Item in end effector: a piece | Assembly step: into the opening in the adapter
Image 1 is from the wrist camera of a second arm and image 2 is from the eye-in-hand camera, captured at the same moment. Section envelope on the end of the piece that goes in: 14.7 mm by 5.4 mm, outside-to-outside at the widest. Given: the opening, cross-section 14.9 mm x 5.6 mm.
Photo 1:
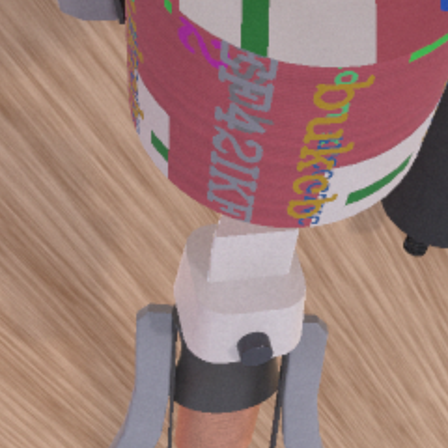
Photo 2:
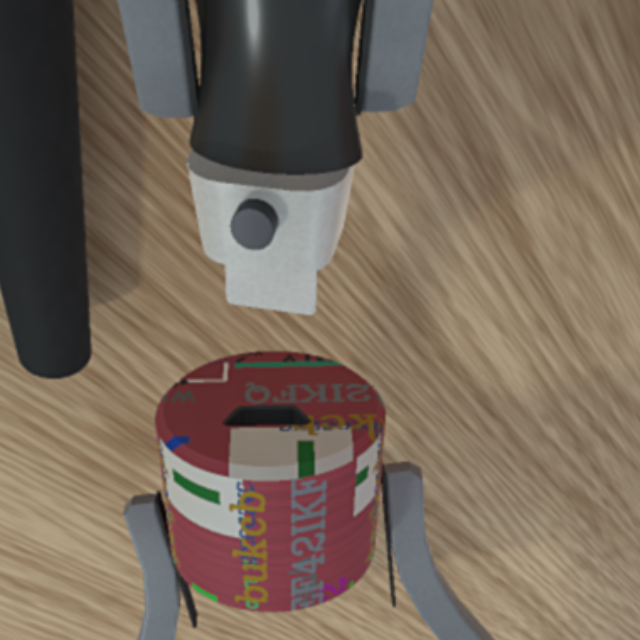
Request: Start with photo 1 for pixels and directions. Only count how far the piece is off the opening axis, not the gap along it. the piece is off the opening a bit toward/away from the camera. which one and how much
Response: toward, 1.6 mm

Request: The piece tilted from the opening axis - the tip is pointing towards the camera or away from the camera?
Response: away

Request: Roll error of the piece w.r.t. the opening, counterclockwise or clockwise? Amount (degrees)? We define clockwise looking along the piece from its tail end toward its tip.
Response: clockwise, 13°

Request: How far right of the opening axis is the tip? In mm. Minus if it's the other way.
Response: -1.4

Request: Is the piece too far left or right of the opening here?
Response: left

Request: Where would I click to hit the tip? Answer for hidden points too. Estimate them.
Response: [253, 221]

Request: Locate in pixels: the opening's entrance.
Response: [280, 127]

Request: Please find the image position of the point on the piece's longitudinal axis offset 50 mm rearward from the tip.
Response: [224, 380]

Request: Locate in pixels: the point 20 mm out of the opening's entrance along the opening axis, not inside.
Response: [265, 205]

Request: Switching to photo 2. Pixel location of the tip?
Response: [273, 300]

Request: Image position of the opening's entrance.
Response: [266, 415]

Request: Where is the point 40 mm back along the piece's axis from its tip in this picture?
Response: [276, 26]

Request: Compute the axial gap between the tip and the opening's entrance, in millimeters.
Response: 22.7 mm

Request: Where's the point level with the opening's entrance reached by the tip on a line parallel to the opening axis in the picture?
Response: [275, 419]

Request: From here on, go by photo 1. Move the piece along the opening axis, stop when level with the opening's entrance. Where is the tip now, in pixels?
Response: [269, 134]

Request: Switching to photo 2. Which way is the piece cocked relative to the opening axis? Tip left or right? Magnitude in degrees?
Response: left, 1°

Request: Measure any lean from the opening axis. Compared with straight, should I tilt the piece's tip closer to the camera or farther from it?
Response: Closer to the camera.
